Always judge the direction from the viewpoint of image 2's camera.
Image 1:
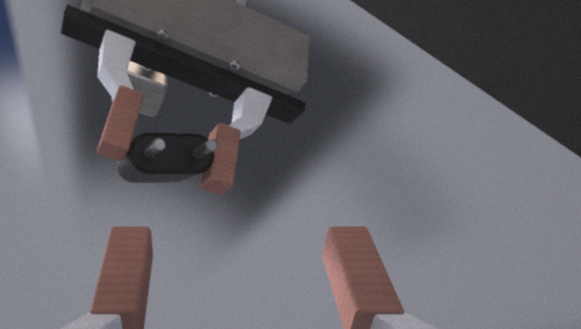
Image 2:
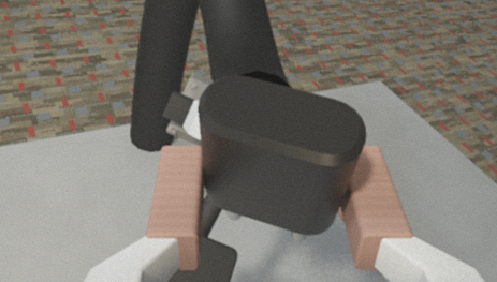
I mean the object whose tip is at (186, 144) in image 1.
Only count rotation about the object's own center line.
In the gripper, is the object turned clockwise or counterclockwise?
Clockwise
